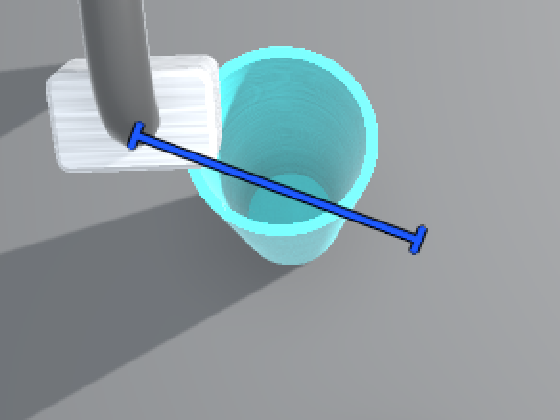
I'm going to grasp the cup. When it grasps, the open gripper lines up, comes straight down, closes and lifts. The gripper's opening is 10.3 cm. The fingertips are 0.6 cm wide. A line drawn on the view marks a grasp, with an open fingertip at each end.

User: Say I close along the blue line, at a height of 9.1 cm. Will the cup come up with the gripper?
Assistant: Yes
